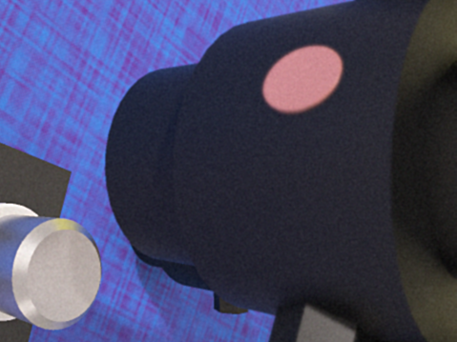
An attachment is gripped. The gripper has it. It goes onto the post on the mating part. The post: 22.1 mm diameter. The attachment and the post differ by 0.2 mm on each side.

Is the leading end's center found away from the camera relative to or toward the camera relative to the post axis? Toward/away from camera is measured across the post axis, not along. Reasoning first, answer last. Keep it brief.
Leading end at (171, 164), post at (65, 275)
Gap along the axis ≈ 23.4 mm
Pushed straight on, it lands at (83, 167)
Its miss has a component of 8.8 px away from the camera
Scale that way ≈ 4.0 px/mm
Offset = 8.8 / 4.0 = 2.2 mm
Answer: Away
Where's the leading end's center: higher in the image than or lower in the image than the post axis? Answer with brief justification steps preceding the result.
Leading end at (171, 164), post at (65, 275)
Gap along the axis ≈ 23.4 mm
Pushed straight on, it lands at (83, 167)
Its miss has a component of 109.1 px up in the image
Scale that way ≈ 5.02 px/mm
Offset = 109.1 / 5.02 = 21.7 mm
Answer: Higher
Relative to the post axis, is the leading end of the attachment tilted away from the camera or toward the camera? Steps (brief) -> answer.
If it were straight, the attachment would be seen about 47° from end-on
It's seen about 52° from end-on
Its rear end leans 52 - 47 = 5° away from the camera, so its leading end points toward the camera
Answer: Toward
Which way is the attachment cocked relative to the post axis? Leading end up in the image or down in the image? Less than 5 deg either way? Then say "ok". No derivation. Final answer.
ok
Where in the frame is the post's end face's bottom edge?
(61, 321)
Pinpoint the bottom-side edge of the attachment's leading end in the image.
(162, 259)
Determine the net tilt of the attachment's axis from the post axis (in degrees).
6 deg
